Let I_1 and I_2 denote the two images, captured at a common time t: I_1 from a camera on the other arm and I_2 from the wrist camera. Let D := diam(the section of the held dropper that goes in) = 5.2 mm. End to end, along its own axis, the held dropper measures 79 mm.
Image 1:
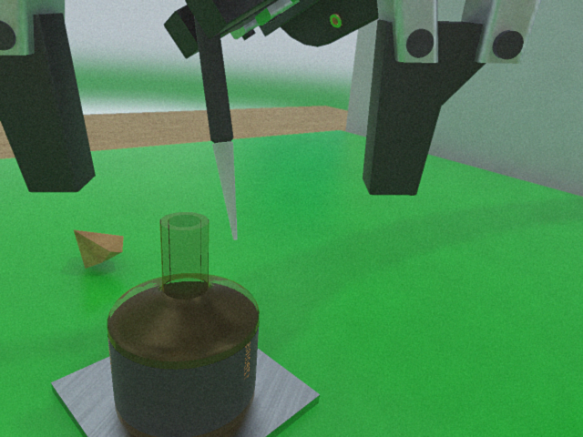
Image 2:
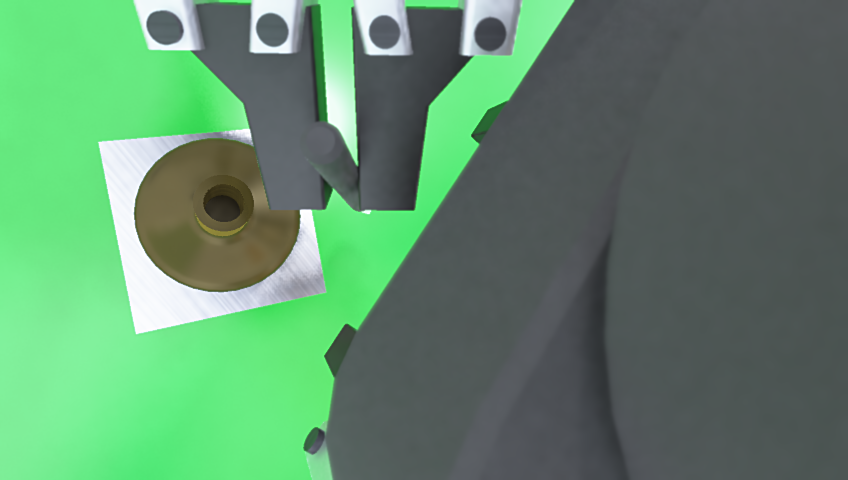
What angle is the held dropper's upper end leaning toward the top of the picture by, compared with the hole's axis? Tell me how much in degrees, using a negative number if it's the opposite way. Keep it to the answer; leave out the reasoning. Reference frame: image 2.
1
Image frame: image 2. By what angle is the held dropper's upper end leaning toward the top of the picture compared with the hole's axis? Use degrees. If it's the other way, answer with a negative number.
1
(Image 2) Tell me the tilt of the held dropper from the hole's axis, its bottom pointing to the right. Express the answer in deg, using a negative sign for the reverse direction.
21
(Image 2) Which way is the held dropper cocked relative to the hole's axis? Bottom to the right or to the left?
right
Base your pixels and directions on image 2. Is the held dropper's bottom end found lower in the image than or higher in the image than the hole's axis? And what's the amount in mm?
2 mm lower
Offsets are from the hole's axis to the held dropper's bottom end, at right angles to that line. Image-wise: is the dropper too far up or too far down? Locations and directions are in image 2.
Too far down
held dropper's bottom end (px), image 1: (235, 239)
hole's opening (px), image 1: (184, 220)
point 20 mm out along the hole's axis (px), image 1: (183, 161)
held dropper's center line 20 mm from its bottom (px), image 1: (224, 160)
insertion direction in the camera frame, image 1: [-0.08, 0.92, 0.38]
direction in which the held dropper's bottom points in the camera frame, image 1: [0.12, 0.99, 0.08]
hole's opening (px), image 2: (224, 203)
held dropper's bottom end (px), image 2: (368, 212)
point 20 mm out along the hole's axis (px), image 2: (225, 193)
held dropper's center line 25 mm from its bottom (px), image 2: (360, 199)
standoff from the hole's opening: 10 mm
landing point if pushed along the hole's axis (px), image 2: (359, 215)
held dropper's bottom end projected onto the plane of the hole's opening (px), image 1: (234, 273)
